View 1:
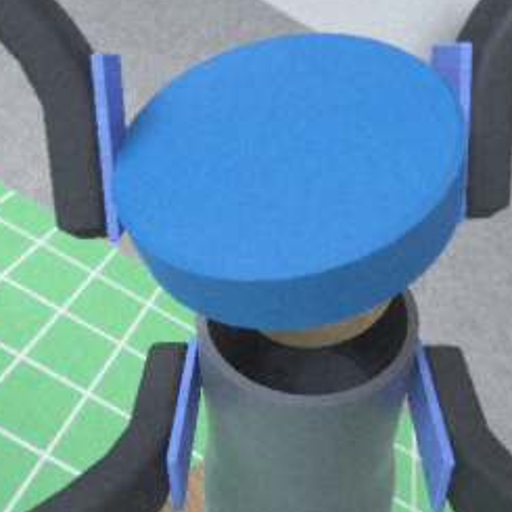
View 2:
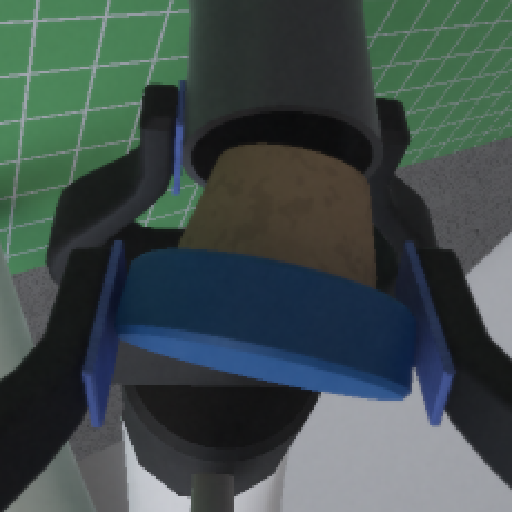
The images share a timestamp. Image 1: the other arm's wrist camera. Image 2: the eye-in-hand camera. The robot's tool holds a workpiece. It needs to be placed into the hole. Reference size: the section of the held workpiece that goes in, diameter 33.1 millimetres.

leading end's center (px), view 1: [314, 273]
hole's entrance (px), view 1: [306, 307]
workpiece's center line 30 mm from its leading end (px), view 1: [282, 138]
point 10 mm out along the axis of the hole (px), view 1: [308, 263]
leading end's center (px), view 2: [292, 177]
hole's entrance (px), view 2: [281, 161]
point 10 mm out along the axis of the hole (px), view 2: [283, 210]
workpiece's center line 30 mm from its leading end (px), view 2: [259, 355]
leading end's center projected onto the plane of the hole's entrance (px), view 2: [291, 153]
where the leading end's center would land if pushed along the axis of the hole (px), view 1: [313, 293]
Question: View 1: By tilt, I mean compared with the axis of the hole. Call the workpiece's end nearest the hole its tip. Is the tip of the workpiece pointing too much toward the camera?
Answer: No
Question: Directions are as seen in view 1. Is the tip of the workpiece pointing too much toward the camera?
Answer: No
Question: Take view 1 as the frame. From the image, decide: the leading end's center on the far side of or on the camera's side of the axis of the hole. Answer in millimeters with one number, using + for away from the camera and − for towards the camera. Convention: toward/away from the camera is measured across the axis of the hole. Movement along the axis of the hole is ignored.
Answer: 3.1
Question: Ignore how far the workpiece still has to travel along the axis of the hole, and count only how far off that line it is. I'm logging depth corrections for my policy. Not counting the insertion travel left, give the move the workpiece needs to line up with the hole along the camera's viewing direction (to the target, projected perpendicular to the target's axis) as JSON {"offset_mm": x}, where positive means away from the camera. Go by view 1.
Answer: {"offset_mm": -3.1}
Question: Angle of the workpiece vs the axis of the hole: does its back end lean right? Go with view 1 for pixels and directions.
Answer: no
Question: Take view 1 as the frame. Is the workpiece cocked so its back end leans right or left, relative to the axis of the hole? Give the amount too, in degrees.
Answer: left, 10°
